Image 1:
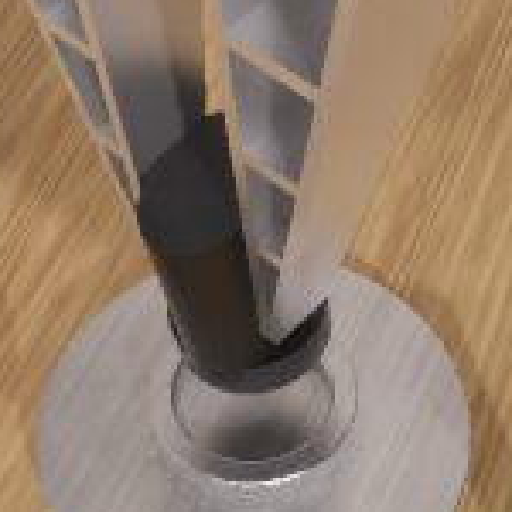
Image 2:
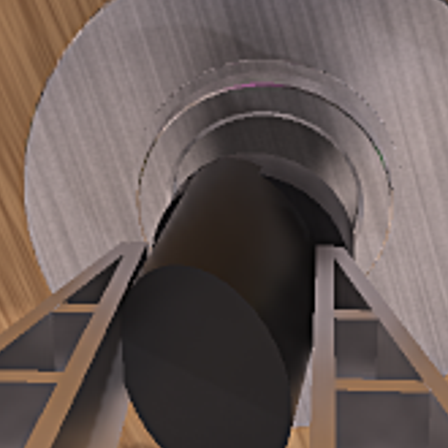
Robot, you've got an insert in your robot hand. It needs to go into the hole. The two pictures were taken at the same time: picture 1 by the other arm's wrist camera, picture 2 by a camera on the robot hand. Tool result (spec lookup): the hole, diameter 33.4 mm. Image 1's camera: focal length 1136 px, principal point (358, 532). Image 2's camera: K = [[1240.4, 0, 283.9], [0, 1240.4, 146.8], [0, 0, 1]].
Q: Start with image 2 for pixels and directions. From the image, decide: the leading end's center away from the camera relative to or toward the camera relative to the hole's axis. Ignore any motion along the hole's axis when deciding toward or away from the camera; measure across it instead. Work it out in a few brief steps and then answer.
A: Image 2: leading end at (260, 238), hole at (264, 206)
Image 1: leading end at (255, 332), hole at (252, 390)
Let g be the gap along the axis, d the offset away from image 2's camera, and s the offset to the right in image 2
s ≈ 0.1 mm
In image 2 it looks 5.1 mm out along the axis: 0.38 g + 0.93 d = 5.1
In image 1 it looks 11.4 mm out along the axis: 0.53 g - 0.49 d - 0.69 s = 11.4
Solving: g = 19.4 mm, d = -2.4 mm
Answer: toward
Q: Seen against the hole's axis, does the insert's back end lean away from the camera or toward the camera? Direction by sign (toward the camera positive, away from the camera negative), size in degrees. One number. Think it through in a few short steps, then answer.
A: If it were straight, the insert would be seen about 24° from end-on
It's seen about 28° from end-on
Its back end leans 28 - 24 = 4° away from the camera, so its leading end points toward the camera
Answer: -4
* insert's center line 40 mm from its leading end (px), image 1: (213, 188)
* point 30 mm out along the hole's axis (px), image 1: (243, 306)
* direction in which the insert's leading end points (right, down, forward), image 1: [0.10, 0.45, 0.89]
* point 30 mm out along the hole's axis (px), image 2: (254, 279)
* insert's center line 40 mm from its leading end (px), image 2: (208, 370)
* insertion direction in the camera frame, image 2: [0.04, -0.33, 0.94]
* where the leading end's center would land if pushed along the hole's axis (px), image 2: (266, 194)
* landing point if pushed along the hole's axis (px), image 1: (261, 384)
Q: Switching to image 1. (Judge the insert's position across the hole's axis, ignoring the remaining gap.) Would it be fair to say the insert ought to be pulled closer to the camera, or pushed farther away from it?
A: pulled
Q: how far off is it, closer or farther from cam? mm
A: farther, 1.3 mm
